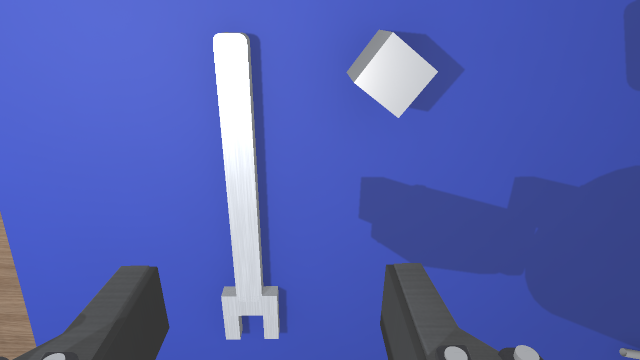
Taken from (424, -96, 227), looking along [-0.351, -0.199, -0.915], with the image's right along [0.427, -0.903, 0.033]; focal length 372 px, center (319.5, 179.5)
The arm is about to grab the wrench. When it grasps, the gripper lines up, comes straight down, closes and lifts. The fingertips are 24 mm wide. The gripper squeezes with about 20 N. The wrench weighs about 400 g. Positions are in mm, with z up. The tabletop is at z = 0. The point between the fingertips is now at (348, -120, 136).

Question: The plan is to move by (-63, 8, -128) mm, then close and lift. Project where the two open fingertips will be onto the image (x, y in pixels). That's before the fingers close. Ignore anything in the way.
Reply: (193, 230) and (292, 229)

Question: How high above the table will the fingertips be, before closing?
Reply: 8 mm

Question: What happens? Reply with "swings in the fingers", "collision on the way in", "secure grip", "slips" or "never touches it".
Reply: secure grip

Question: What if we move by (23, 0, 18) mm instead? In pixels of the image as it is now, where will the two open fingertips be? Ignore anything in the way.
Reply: (165, 279) and (441, 276)

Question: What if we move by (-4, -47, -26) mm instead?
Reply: (302, 296) and (467, 294)
